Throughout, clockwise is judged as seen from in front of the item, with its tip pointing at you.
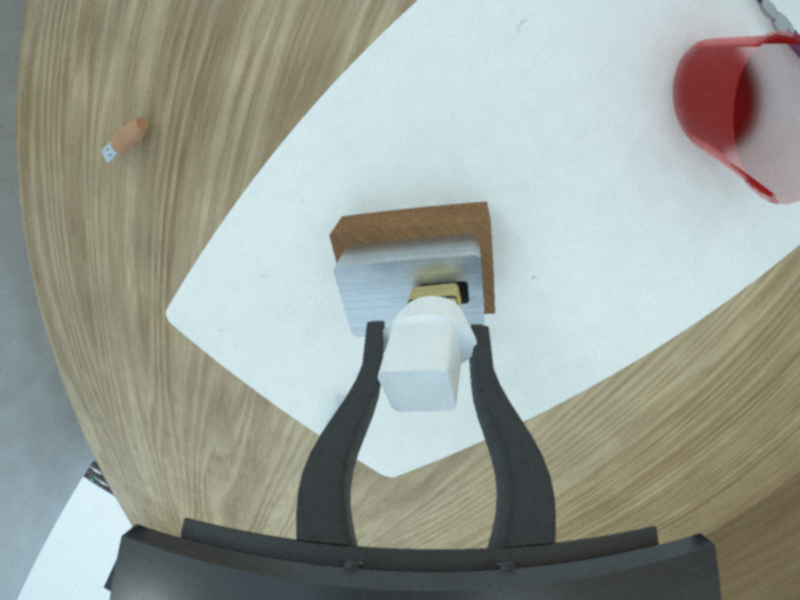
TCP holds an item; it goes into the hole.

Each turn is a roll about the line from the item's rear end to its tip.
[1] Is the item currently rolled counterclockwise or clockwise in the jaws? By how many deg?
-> clockwise, 16 deg
